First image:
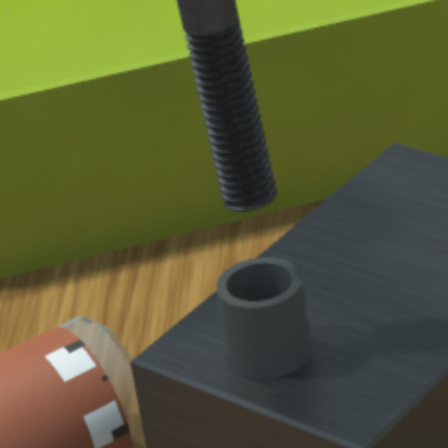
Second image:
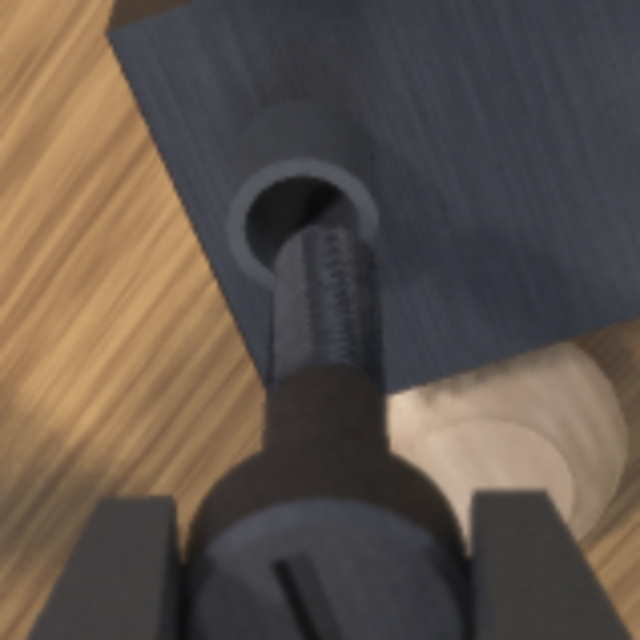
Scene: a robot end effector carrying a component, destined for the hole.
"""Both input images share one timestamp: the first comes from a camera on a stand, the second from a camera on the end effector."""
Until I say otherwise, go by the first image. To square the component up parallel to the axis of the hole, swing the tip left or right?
Left
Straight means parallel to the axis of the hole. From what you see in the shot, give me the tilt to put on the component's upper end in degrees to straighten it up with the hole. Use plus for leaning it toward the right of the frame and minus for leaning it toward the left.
4.0°
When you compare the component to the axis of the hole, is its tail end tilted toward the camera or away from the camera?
Away
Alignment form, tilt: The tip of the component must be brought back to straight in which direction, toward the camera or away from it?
The tip must be brought back 6.1° away from the camera.
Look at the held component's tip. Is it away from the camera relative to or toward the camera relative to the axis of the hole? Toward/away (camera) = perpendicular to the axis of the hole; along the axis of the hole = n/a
Away
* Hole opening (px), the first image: [259, 282]
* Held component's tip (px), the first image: [250, 199]
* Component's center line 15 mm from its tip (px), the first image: [229, 103]
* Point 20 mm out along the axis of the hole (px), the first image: [241, 163]
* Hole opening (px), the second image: [302, 228]
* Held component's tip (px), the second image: [326, 271]
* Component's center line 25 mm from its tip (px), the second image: [325, 407]
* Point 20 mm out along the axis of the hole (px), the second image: [302, 350]
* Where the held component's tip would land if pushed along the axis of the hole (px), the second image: [324, 202]
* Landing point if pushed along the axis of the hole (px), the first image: [260, 270]
